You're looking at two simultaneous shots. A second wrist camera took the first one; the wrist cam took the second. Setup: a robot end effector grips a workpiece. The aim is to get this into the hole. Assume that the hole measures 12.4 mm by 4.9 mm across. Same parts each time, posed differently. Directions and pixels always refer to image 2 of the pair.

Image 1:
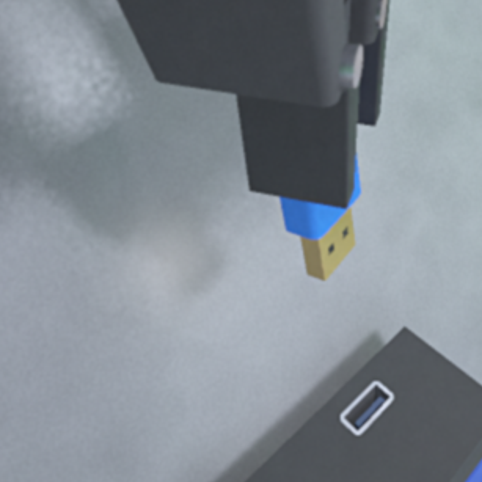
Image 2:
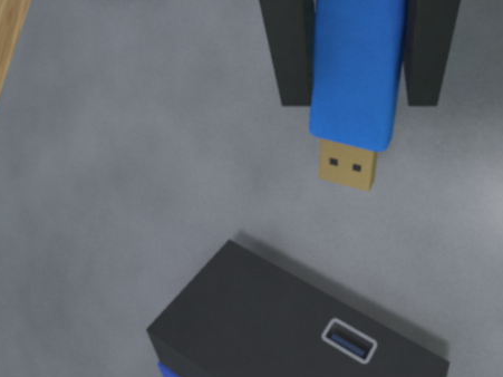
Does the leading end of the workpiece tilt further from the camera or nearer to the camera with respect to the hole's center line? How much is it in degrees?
nearer, 9 deg
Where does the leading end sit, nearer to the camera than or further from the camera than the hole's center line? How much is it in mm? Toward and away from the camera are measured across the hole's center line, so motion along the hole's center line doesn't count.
further, 10 mm
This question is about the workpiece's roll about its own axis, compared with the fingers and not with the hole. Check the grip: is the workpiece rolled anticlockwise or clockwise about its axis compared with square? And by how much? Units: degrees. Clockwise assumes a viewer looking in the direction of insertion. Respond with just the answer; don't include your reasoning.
clockwise, 17 deg
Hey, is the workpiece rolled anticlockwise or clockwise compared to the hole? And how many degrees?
anticlockwise, 13 deg
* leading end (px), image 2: (346, 179)
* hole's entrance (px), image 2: (349, 340)
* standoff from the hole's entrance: 51 mm

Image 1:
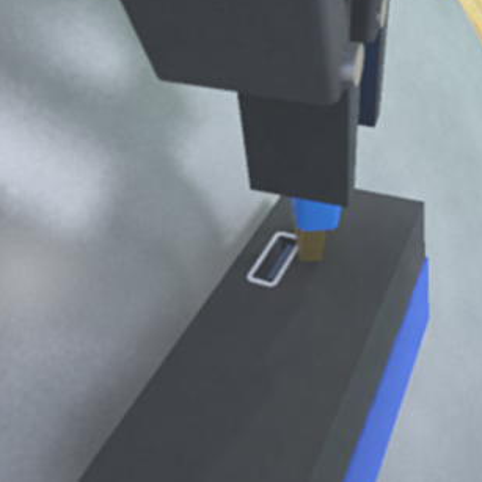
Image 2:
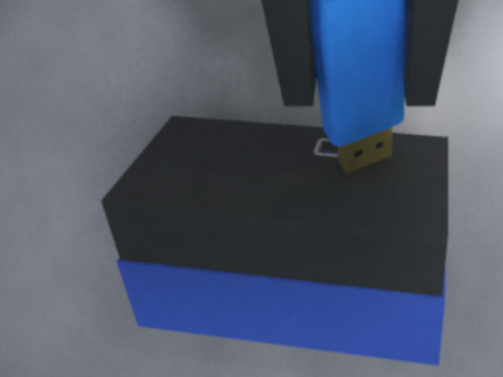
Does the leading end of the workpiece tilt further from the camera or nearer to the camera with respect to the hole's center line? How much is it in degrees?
further, 12 deg
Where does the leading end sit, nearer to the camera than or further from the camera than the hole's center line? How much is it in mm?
nearer, 5 mm
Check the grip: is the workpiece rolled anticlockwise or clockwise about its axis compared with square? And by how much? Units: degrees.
anticlockwise, 25 deg
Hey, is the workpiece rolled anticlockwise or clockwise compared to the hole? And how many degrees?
anticlockwise, 33 deg
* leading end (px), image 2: (365, 158)
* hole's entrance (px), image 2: (344, 148)
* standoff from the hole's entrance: 1 mm

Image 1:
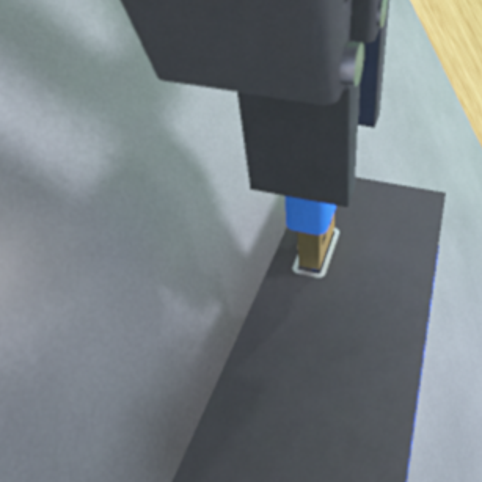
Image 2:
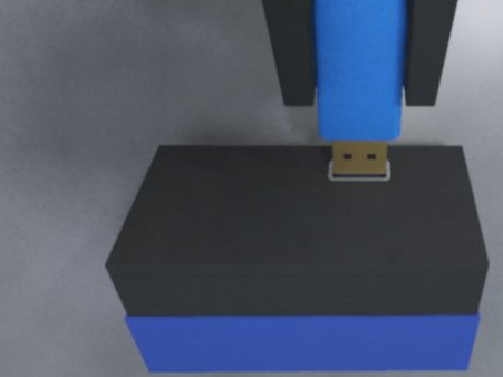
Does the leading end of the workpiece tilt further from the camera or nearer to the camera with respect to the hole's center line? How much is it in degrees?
0 deg
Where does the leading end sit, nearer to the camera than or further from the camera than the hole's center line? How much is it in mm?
0 mm
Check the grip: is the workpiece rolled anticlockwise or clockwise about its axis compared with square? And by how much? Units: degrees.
0 deg
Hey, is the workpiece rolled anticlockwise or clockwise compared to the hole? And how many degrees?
0 deg
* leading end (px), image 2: (359, 167)
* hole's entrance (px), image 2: (359, 169)
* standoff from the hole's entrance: 1 mm
